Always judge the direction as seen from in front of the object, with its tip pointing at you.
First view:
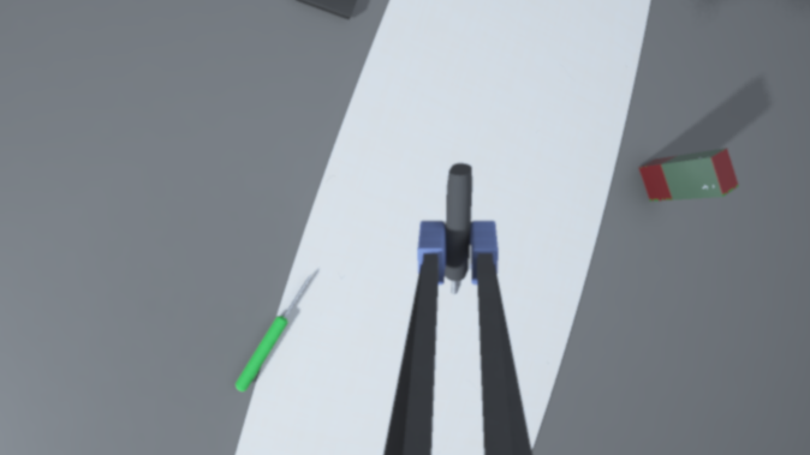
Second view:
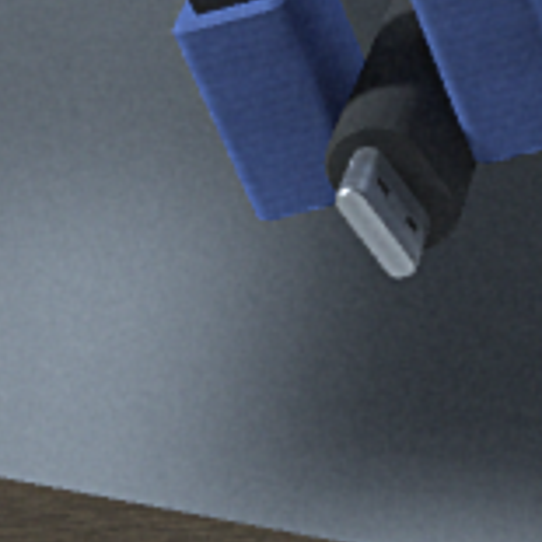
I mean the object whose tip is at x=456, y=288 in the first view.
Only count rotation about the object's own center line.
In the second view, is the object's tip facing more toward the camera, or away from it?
toward
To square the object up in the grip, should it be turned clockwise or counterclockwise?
clockwise
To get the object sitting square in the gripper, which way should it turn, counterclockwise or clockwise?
clockwise
